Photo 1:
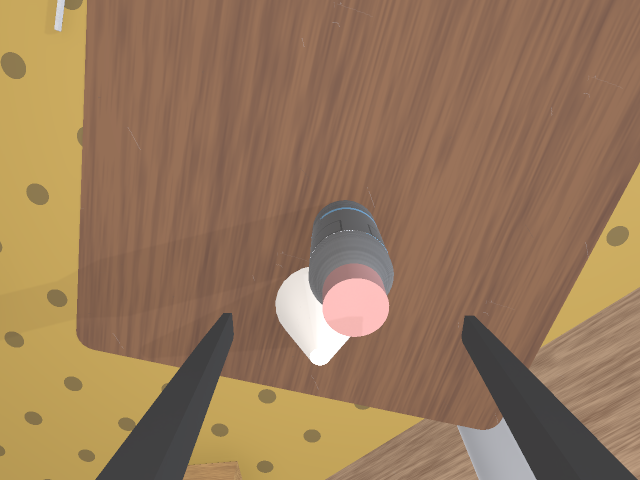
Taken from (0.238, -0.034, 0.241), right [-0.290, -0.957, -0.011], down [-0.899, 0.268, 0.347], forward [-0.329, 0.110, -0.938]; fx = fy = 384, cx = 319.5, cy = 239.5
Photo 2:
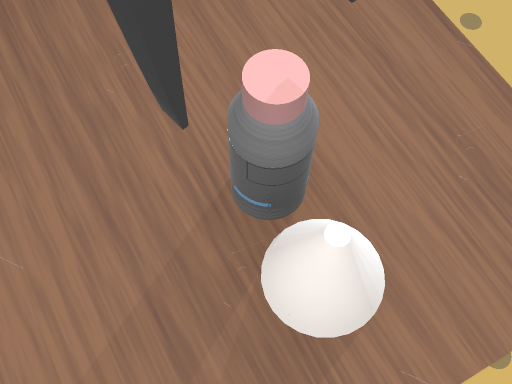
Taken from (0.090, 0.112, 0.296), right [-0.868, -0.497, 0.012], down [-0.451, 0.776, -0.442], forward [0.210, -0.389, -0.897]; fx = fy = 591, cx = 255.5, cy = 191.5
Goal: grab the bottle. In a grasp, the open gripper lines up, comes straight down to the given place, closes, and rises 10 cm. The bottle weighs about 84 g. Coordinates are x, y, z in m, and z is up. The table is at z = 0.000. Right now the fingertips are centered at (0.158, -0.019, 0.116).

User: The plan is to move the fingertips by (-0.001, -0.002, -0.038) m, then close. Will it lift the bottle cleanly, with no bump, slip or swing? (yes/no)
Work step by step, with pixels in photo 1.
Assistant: Open fingertips: (256, 279) and (440, 281)
Their height above the table: 0.078 m
Way in: clear.
The fingers overlap it by 0.022 m from their tips.
Width at the pads: 0.033 m
Once gripped, the pads press on it about 30° from head-on.
Weight: about 84 g
Center of mass: (348, 256), 0.002 m horizontally from the middle of where it's gripped
The pads can hold that.
Answer: yes
